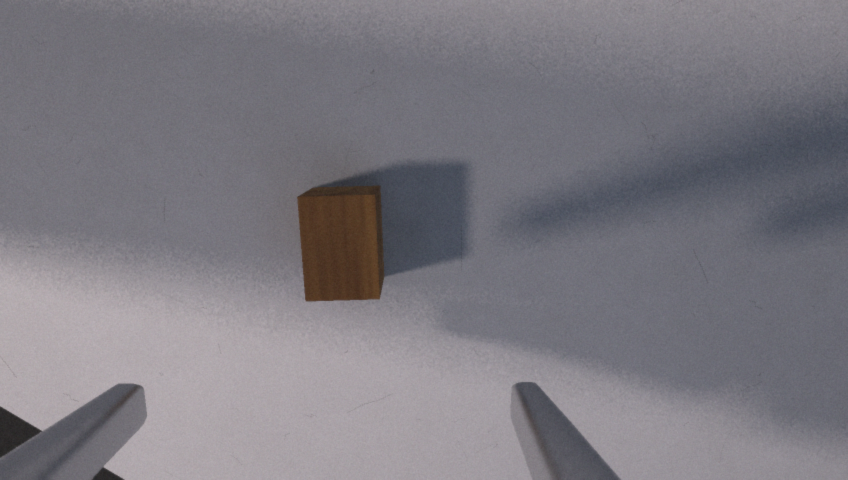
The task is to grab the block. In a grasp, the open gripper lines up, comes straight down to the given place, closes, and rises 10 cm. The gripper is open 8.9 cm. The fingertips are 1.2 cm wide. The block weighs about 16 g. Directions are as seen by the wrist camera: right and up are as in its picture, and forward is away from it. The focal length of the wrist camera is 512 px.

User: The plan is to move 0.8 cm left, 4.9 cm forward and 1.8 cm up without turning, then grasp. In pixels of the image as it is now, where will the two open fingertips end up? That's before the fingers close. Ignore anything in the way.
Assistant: (200, 303) and (462, 303)

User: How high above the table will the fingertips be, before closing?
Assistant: 3.4 cm

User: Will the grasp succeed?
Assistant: No.
